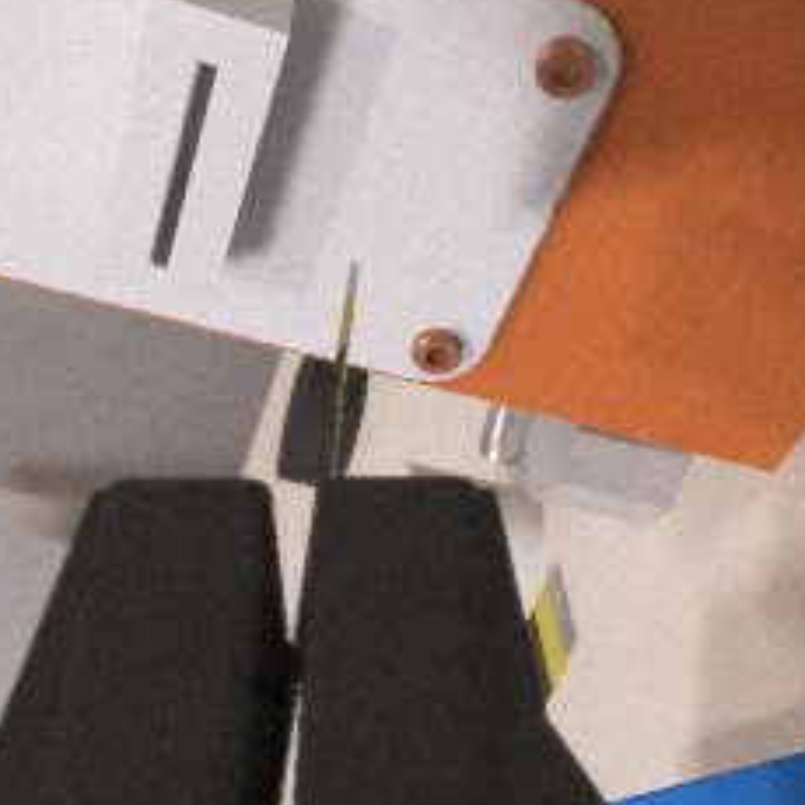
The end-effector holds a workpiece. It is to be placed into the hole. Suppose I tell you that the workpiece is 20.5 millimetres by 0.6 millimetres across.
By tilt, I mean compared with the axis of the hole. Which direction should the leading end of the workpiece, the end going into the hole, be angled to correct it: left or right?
left
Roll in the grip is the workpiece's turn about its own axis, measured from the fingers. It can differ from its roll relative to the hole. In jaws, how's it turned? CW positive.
+8°
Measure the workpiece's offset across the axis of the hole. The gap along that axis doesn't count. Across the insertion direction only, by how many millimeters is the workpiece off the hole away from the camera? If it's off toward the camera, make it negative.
+3.3 mm
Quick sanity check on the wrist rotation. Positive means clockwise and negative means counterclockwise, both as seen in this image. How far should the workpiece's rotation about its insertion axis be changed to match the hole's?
11°
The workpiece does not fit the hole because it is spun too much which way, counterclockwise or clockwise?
counterclockwise
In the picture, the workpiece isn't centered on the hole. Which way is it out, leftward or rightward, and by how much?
Rightward, 15.3 mm
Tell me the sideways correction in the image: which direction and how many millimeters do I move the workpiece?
Left, 15.3 mm
